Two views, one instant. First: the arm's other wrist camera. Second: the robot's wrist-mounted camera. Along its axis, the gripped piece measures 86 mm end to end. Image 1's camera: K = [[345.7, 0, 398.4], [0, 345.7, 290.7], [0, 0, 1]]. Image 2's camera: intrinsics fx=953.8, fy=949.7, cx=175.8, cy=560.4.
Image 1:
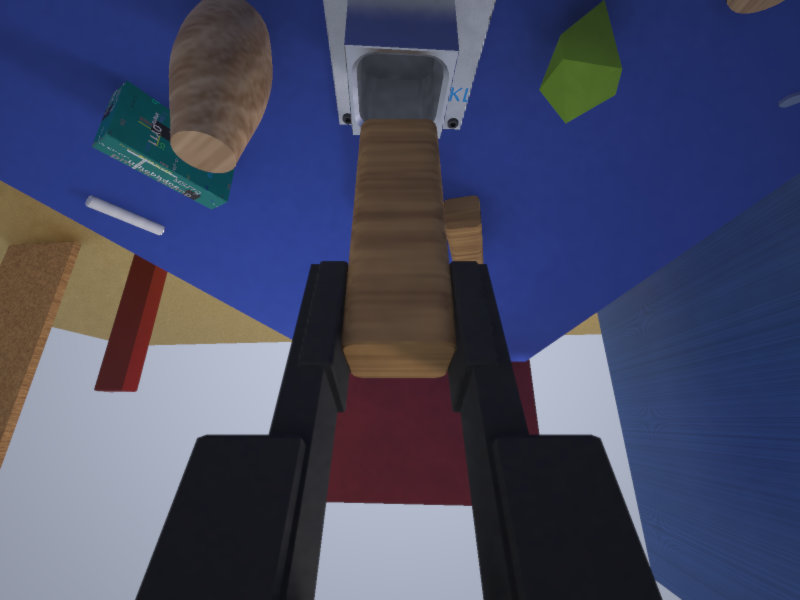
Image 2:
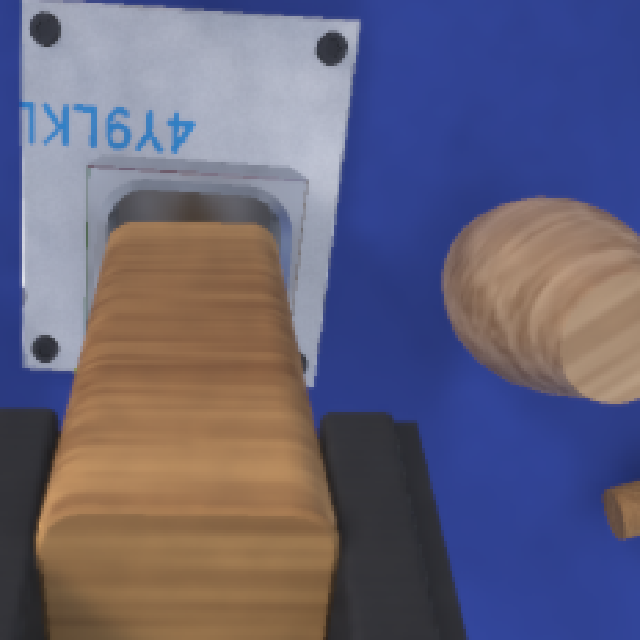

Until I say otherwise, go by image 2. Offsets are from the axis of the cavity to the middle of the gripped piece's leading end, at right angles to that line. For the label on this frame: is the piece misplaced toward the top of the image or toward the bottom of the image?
Top
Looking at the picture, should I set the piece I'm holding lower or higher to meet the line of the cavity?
lower
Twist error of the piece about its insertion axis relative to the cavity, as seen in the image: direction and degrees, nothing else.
counterclockwise 3°
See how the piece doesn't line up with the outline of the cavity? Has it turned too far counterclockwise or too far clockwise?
counterclockwise
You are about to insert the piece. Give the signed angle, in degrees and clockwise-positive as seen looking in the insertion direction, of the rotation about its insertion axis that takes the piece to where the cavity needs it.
+3°
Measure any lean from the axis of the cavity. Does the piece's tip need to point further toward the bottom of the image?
Yes
